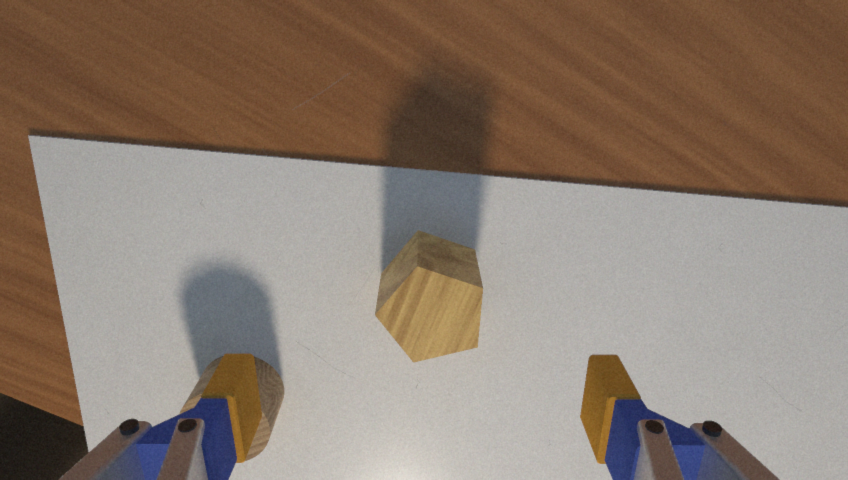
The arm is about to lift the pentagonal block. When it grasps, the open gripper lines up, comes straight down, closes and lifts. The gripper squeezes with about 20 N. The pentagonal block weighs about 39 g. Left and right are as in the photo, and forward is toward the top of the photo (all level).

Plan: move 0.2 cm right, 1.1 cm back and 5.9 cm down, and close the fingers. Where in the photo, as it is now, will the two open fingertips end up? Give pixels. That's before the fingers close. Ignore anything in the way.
[303, 318] and [548, 319]

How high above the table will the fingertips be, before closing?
4.5 cm

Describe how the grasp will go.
The fingers miss it, and close on air.

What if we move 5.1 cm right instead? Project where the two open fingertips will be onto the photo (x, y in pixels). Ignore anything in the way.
[415, 386] and [740, 387]

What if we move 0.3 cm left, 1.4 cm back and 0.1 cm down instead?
[255, 418] and [570, 419]

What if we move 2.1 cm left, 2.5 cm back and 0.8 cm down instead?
[214, 430] and [512, 431]

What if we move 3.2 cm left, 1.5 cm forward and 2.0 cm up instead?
[118, 389] and [494, 390]

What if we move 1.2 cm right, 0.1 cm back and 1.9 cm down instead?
[305, 353] and [602, 354]

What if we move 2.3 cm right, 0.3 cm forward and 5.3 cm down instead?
[349, 298] and [606, 299]

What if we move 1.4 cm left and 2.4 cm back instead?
[227, 442] and [536, 443]

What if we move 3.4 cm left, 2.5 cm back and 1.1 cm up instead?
[154, 470] and [479, 471]
